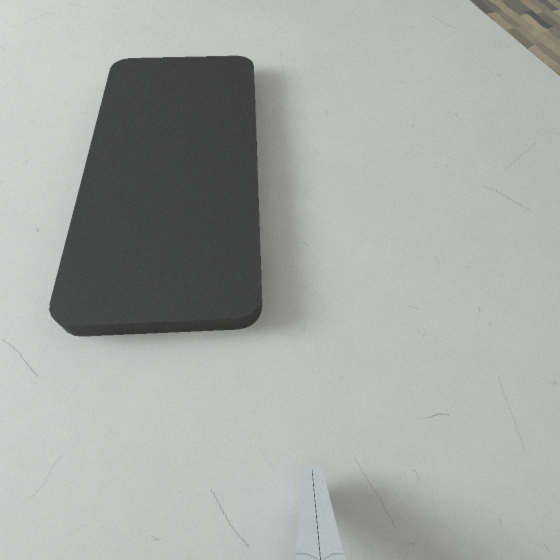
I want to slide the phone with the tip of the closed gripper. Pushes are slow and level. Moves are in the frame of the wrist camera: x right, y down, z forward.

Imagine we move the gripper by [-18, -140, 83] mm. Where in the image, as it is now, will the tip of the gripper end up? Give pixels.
[260, 111]

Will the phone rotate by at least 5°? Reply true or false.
false
